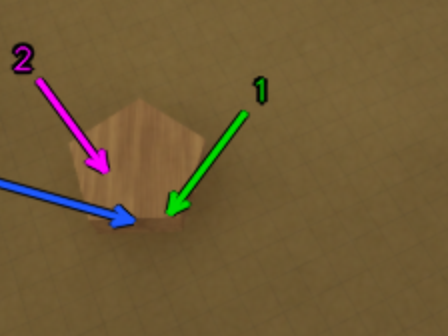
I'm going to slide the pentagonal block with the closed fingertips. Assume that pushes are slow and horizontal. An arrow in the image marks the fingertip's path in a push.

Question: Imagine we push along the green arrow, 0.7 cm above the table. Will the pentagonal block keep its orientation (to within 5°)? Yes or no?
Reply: No
